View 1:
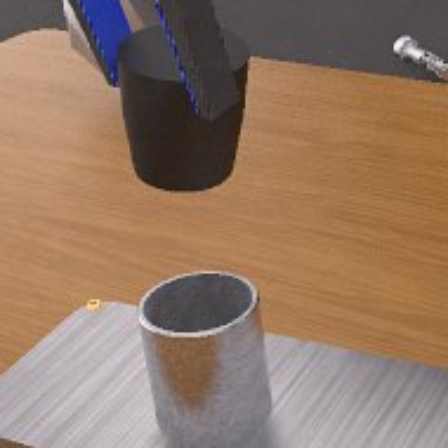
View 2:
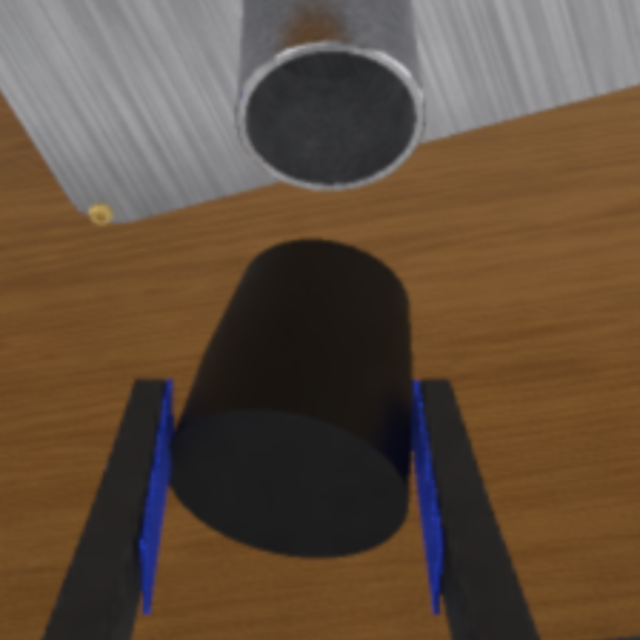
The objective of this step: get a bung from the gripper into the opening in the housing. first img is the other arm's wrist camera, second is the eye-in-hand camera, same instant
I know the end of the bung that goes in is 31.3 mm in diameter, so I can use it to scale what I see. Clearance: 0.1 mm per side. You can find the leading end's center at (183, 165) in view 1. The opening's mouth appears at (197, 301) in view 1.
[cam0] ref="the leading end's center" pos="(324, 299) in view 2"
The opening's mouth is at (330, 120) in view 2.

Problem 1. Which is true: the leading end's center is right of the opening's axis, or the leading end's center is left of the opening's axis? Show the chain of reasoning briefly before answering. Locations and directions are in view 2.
Leading end at (324, 299), opening at (330, 120)
Gap along the axis ≈ 42.7 mm
Pushed straight in, it lands at (320, 125)
Its miss has a component of 9.9 px left
Scale that way ≈ 5.46 px/mm
Offset = 9.9 / 5.46 = 1.8 mm
Answer: left
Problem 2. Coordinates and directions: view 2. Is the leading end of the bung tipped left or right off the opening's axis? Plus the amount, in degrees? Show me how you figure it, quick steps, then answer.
Leading end at (324, 299)
30 mm back along its center line: (289, 467)
If it were straight, that would be at (328, 466)
The difference has a component of 39.1 px left
At about 7.41 px/mm, that's 39.1 / 7.41 = 5.3 mm
Its back end leans asin(5.3 / 30) = 10° that way, so its leading end points right
Answer: 10° right
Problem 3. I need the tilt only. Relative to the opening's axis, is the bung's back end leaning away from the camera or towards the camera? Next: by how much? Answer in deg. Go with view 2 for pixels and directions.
1° away
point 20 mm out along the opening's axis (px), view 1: (188, 240)
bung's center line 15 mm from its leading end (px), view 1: (183, 115)
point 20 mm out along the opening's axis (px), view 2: (333, 195)
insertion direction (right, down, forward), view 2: [-0.01, -0.58, 0.82]
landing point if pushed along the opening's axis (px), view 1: (204, 302)
